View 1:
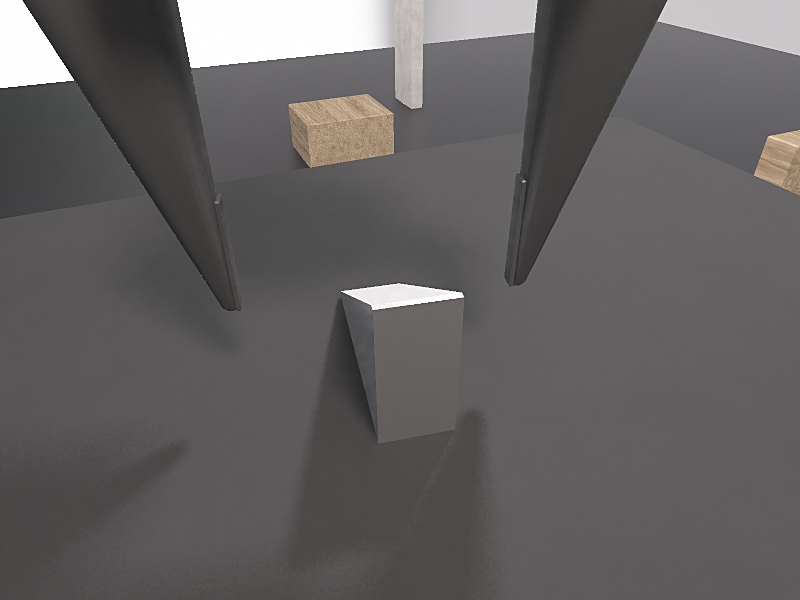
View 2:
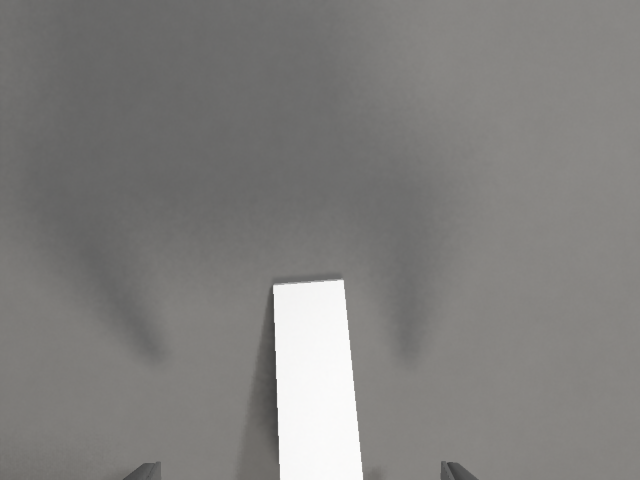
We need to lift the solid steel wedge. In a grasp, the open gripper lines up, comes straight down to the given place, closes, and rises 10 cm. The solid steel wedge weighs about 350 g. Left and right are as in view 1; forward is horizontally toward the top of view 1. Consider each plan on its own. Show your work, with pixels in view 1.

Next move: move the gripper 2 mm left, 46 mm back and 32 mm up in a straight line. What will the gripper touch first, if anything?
Path of the gripper's tip: (377, 293) to (356, 293)
Height above the table: 33 mm to 65 mm
Nothing is in the way.
Answer: Nothing

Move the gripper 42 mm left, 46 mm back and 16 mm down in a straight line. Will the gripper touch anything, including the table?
Path of the gripper's tip: (377, 293) to (201, 453)
Height above the table: 33 mm to 17 mm
After 28 mm, a finger hits the solid steel wedge at (451, 348).
Answer: Yes.
